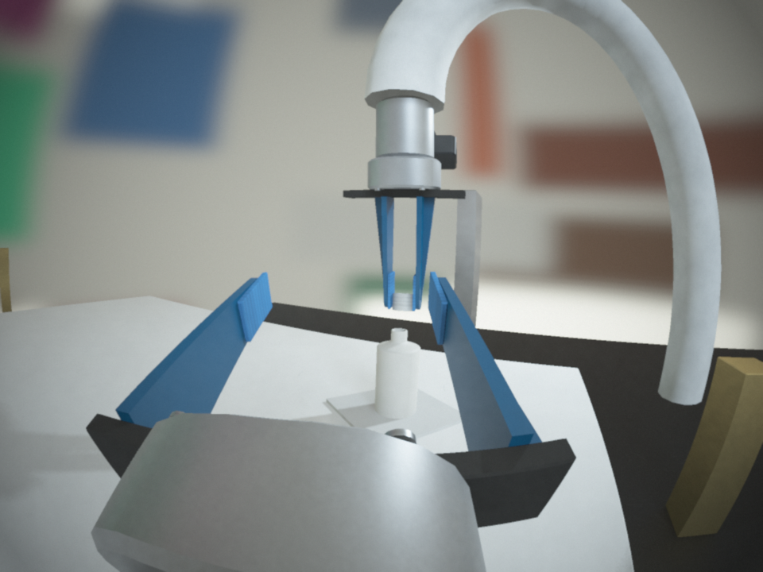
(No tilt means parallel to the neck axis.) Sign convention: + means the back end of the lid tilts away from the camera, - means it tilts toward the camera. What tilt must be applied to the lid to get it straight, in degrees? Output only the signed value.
-6
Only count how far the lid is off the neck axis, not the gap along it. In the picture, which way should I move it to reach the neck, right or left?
left
